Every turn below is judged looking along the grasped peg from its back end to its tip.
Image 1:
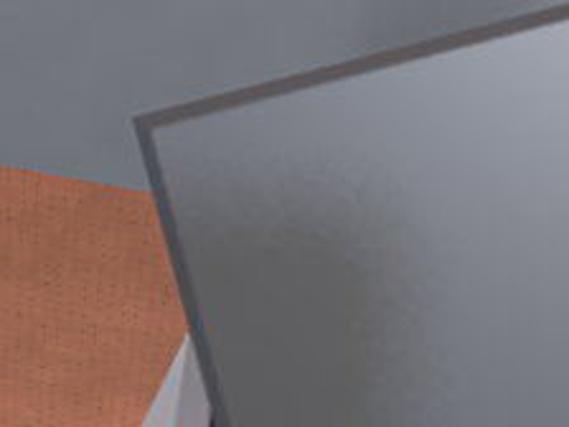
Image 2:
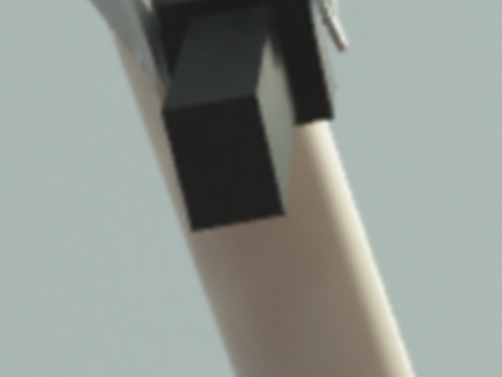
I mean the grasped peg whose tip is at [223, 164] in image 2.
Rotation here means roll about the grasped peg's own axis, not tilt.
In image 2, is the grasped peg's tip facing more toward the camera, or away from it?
toward
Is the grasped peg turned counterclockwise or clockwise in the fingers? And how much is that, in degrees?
counterclockwise, 13°
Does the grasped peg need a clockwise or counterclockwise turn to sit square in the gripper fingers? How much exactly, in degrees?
clockwise, 13°
